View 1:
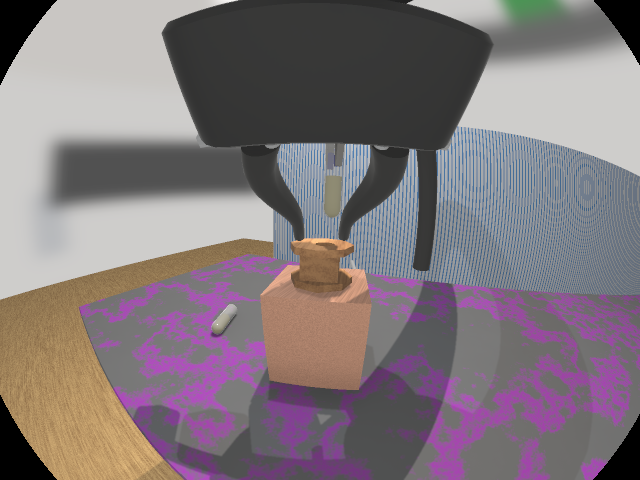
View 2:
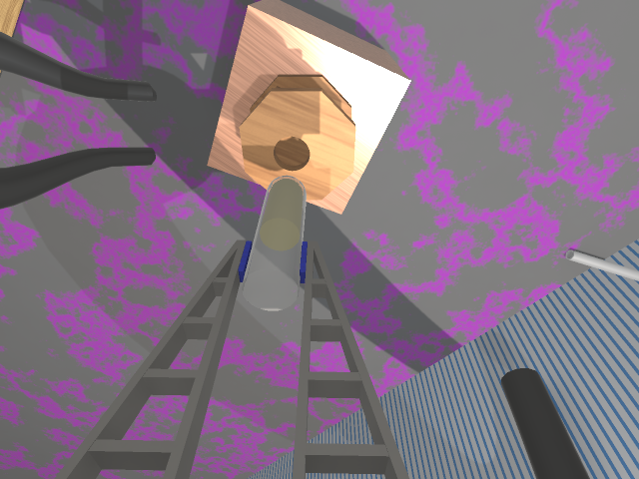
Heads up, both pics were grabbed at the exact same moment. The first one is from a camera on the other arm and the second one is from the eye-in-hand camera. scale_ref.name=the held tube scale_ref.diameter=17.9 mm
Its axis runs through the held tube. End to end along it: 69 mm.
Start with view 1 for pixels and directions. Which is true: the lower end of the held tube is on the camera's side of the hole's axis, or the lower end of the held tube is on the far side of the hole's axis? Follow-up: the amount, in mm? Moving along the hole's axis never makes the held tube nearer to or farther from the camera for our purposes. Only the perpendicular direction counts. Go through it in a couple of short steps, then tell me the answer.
View 1: tip at (331, 218), hole at (325, 244)
View 2: tip at (288, 186), hole at (291, 154)
Let g be the gap along the axis, d the offset away from view 1's camera, and s the offset to the right in view 1
s ≈ 5.4 mm
In view 1 it looks 24.6 mm out along the axis: 0.98 g + 0.2 d = 24.6
In view 2 it looks 1.1 mm across the axis (right is positive): 1.0 d - 0.09 s = 1.1
Solving: g = 24.8 mm, d = 1.6 mm
So: Far side, 1.6 mm
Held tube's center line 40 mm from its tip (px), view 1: (333, 175)
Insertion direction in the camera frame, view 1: [-0.03, 0.98, 0.18]
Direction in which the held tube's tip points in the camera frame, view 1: [-0.05, 0.98, 0.17]
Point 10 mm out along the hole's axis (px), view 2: (290, 162)
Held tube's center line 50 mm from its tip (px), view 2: (276, 252)
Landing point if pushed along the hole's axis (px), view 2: (291, 164)
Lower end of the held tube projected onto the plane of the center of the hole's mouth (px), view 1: (330, 244)
